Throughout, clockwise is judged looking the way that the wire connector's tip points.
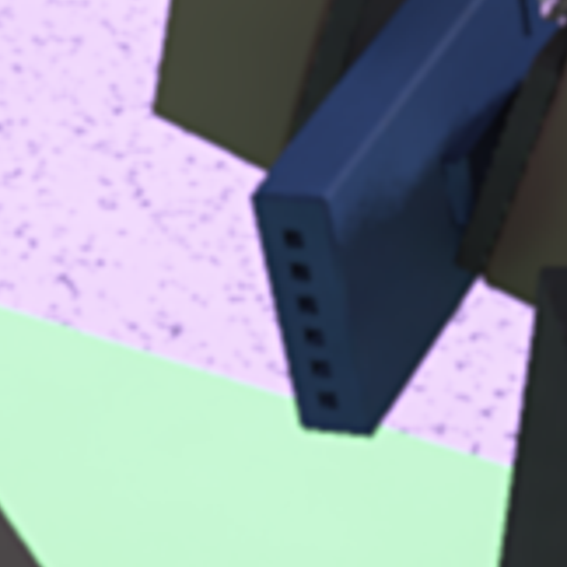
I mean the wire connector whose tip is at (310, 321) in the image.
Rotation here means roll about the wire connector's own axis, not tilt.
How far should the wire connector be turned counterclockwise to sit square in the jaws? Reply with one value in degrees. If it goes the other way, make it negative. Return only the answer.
26
